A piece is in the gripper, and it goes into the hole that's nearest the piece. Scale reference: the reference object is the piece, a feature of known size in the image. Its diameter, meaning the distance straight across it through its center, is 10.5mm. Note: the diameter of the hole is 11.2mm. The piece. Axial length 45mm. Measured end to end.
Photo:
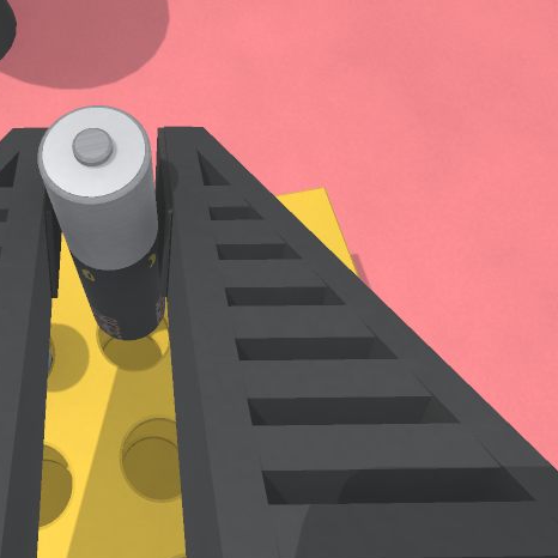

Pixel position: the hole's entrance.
(134,333)

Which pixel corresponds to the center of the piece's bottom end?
(129,305)

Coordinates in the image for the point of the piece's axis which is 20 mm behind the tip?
(116,251)

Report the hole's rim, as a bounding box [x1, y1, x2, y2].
[98, 299, 169, 369]

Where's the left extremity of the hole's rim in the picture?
(98,330)

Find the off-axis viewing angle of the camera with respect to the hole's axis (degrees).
17

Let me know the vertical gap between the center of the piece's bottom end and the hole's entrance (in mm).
12

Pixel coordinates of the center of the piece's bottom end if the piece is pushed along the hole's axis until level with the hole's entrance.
(127,330)

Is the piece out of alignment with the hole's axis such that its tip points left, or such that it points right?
Right

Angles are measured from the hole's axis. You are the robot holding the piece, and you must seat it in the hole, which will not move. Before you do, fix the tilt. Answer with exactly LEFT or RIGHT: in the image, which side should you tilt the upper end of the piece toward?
RIGHT

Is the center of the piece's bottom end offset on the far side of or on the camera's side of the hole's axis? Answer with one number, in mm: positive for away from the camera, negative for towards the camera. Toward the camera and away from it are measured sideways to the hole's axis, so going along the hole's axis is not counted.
0
